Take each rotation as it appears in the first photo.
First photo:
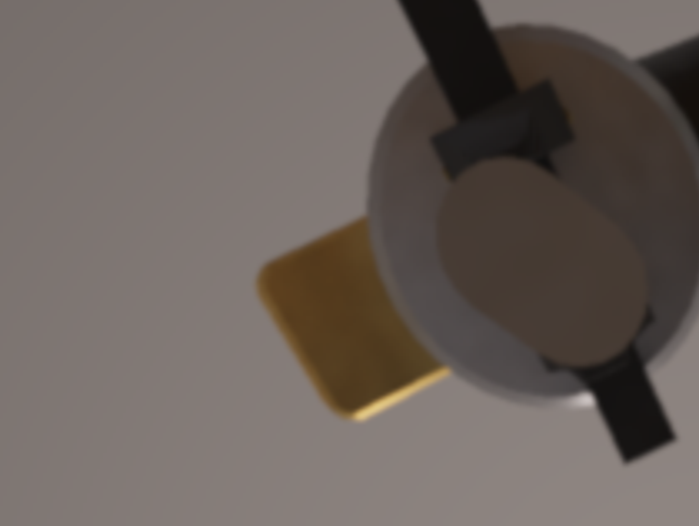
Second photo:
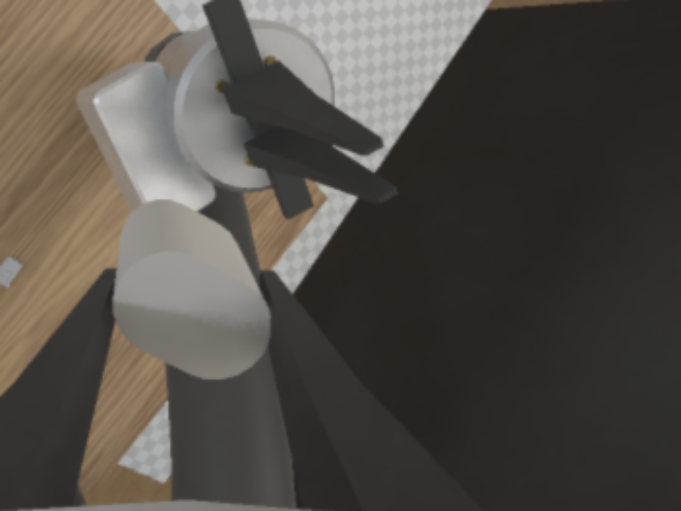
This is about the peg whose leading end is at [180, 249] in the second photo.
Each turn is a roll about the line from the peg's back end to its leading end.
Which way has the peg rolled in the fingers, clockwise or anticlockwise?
anticlockwise

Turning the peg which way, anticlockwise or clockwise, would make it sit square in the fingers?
clockwise

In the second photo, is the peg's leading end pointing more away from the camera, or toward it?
away
